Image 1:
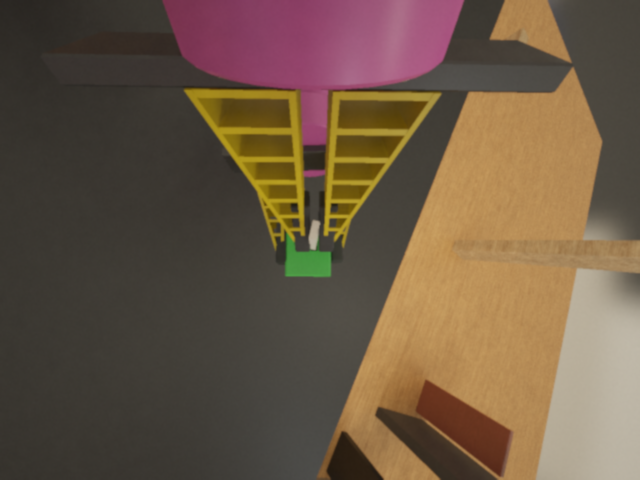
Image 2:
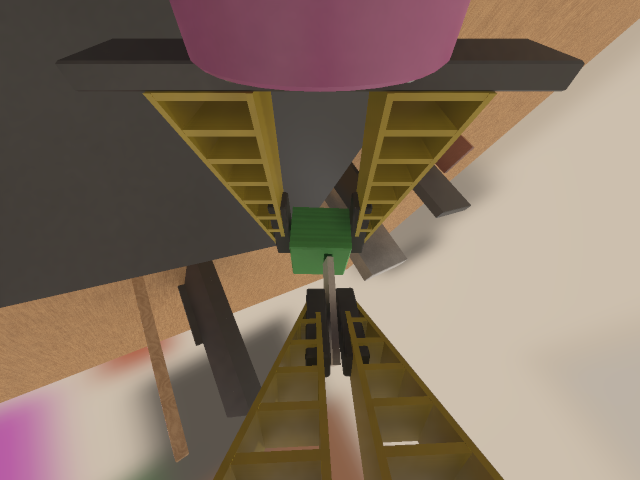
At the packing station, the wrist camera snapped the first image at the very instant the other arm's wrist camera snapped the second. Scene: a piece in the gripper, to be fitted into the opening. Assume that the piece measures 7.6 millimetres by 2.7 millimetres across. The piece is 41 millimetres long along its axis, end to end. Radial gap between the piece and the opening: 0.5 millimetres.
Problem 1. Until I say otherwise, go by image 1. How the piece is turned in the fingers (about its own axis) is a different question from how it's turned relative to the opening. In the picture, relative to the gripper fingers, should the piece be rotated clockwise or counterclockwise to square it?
It should be rotated counterclockwise.

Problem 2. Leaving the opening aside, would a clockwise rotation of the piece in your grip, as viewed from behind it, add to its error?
Yes

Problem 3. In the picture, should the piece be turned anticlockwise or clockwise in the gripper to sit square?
anticlockwise

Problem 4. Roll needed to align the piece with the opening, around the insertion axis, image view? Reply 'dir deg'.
ccw 11.6

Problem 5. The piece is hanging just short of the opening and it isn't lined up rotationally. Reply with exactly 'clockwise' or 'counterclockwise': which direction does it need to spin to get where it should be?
counterclockwise

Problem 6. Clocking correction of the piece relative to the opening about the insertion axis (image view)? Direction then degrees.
CCW 11.6 deg

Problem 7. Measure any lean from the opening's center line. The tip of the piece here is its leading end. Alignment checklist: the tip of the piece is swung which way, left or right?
left

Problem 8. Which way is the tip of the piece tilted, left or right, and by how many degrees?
Left, 2.2 degrees
